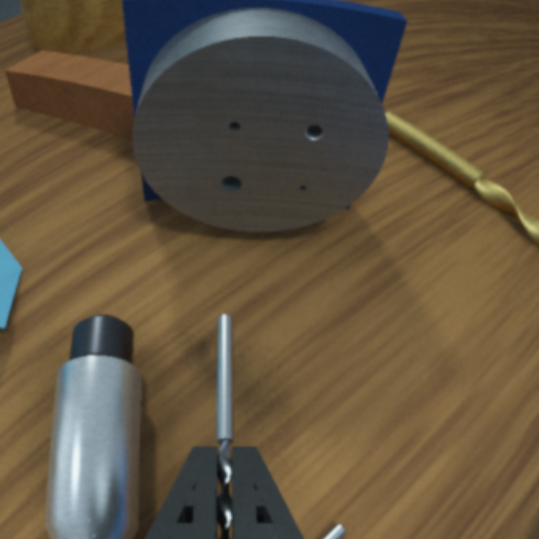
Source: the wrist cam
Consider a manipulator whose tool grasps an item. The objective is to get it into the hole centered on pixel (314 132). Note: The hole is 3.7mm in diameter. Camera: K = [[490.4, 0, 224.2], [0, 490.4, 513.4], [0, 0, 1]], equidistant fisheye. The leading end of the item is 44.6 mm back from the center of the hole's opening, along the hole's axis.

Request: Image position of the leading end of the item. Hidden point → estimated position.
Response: (225, 318)

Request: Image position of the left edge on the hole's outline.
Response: (306, 132)

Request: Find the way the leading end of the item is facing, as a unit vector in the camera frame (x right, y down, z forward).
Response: [0.00, -0.97, 0.23]

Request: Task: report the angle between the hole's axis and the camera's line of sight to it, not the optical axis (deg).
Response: 33°

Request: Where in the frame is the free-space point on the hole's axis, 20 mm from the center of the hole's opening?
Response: (325, 182)

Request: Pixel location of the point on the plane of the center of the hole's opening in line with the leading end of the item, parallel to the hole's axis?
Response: (225, 181)

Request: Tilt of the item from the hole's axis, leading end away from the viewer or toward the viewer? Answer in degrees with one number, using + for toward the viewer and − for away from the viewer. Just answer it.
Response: 0

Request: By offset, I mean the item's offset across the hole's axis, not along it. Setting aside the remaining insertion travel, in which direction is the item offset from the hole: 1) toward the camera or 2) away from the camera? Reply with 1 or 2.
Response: 2

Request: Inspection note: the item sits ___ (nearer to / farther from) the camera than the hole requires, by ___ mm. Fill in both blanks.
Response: Farther from, 13.4 mm
